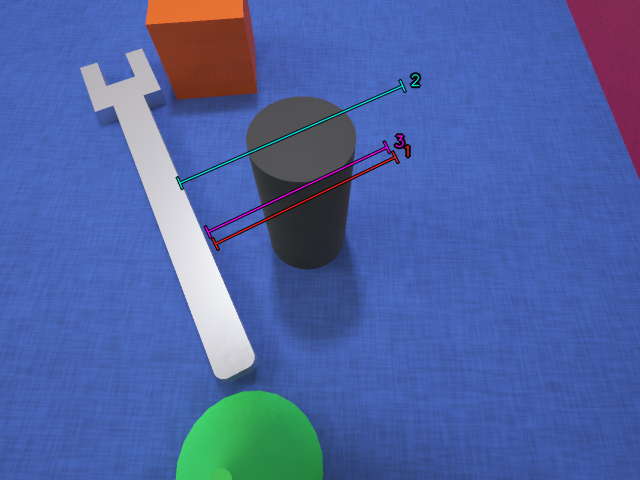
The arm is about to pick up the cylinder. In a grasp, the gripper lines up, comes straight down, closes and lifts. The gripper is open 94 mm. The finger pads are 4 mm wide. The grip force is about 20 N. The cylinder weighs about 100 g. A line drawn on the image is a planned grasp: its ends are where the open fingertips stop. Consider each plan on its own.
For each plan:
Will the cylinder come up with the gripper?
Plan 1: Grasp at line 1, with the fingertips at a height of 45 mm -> Yes.
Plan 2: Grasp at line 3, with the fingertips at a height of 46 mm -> Yes.
